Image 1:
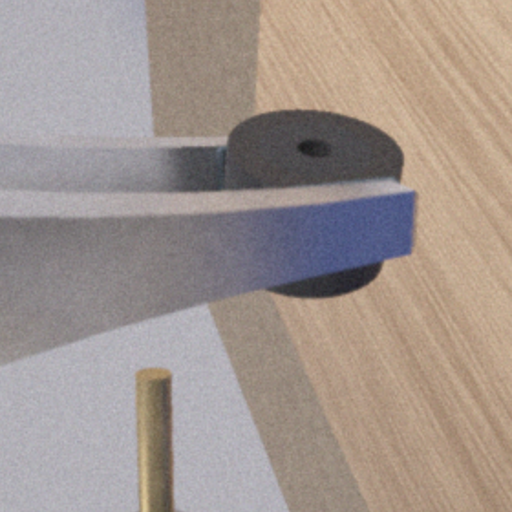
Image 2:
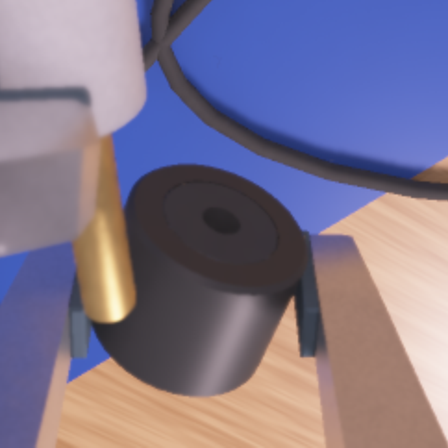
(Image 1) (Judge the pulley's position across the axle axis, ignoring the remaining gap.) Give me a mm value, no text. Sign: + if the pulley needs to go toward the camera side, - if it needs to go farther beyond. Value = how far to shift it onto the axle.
20.3
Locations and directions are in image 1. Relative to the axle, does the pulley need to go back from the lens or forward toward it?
Forward toward the lens, 20.3 mm.
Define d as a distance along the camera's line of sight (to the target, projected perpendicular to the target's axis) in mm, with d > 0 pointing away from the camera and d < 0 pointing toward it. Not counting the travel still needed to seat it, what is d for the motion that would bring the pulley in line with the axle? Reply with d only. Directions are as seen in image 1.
-20.3
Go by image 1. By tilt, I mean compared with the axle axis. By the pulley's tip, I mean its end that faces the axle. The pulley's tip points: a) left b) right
a
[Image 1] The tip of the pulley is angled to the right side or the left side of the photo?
It is angled to the left side.
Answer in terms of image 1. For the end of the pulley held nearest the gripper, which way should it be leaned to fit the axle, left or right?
left
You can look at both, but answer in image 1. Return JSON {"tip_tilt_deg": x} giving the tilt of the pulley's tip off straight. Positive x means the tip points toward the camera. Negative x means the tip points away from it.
{"tip_tilt_deg": -23}
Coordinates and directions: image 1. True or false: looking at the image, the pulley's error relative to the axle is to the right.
True
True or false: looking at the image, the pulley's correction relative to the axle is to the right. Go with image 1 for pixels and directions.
False
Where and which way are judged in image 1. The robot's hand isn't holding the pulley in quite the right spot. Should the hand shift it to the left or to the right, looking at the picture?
It should shift it to the left.
